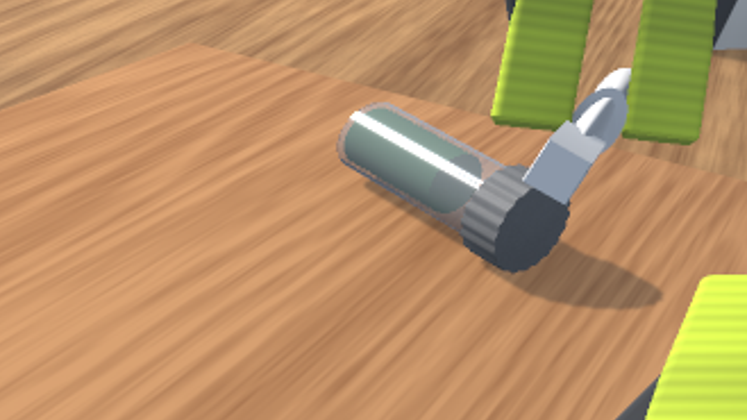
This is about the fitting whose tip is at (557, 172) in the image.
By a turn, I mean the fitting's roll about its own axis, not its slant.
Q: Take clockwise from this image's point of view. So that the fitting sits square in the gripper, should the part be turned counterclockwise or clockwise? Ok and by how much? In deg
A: Counterclockwise, 22°
